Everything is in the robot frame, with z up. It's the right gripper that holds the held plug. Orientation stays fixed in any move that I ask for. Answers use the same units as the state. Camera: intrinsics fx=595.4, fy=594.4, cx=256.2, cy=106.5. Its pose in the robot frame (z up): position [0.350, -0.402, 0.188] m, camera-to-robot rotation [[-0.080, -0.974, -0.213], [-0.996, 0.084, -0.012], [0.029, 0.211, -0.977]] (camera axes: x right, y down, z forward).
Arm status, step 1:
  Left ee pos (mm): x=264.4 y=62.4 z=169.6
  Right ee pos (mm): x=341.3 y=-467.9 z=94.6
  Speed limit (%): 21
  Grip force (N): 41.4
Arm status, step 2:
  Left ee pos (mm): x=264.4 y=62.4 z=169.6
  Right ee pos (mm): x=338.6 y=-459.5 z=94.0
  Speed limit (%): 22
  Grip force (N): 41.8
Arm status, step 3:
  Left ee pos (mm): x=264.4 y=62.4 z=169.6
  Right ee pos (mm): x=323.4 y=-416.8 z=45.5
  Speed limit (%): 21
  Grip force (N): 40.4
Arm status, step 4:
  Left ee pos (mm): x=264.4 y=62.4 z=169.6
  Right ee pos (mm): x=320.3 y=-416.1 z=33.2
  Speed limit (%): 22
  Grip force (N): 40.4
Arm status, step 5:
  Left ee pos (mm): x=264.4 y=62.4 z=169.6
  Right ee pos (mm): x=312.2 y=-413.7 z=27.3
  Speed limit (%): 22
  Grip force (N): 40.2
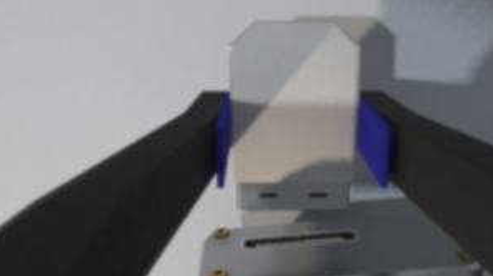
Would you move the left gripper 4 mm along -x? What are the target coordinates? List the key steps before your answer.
Now at x=264.4 y=62.4 z=169.6
Move by x=-4.0 y=0.0 z=0.0
x: 264.4 - 4.0 = 260.4
y: 62.4 + 0.0 = 62.4
z: 169.6 + 0.0 = 169.6
Final answer: x=260.4 y=62.4 z=169.6
